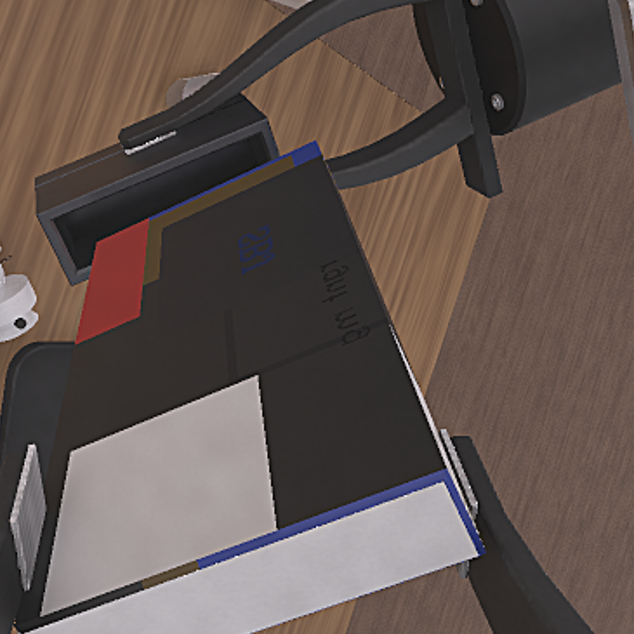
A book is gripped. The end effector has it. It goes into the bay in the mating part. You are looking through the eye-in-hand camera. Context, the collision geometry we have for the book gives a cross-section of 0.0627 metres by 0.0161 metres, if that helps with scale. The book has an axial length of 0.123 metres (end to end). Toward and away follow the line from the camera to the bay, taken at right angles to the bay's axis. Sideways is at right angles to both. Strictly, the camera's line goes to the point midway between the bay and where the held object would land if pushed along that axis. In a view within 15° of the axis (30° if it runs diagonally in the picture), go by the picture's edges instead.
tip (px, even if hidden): [216, 216]
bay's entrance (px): [167, 204]
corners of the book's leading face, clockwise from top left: [100, 242], [315, 142], [336, 189], [126, 284]
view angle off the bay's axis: 21°
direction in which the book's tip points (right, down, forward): [0.00, -0.47, 0.88]
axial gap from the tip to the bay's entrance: 26.0 mm
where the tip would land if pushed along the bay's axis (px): [198, 185]
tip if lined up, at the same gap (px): [182, 237]
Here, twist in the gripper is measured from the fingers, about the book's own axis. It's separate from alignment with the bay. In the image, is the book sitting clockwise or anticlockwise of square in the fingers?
anticlockwise
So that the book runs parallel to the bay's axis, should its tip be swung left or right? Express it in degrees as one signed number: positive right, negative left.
-10
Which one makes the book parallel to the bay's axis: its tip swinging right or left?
left
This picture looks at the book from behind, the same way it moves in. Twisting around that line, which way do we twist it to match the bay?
Clockwise.
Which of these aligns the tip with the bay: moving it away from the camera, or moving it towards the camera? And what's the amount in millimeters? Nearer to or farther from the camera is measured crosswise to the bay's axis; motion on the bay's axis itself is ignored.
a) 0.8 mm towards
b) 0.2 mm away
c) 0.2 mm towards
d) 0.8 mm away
d
